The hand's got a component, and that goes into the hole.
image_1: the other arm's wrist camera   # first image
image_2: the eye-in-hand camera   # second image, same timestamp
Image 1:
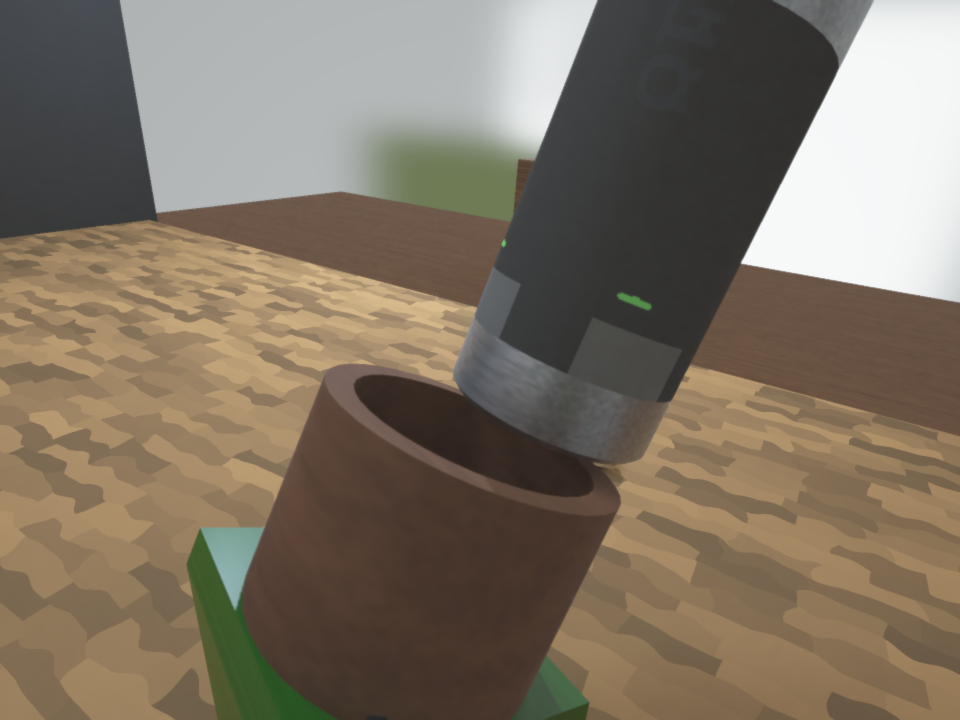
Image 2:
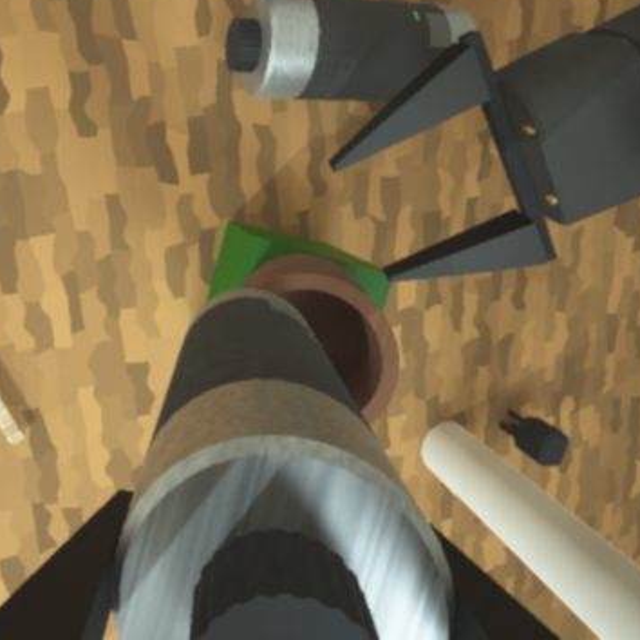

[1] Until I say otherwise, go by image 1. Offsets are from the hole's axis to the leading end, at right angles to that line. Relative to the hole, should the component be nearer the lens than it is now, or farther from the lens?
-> Nearer
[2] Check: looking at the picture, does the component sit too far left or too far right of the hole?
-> Too far right
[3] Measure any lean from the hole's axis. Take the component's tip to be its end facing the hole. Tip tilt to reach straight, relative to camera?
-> 6.4° toward the camera.
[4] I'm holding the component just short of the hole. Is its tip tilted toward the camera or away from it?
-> Away from the camera.
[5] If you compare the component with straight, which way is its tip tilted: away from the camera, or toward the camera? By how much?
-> Away from the camera, 6.4 degrees
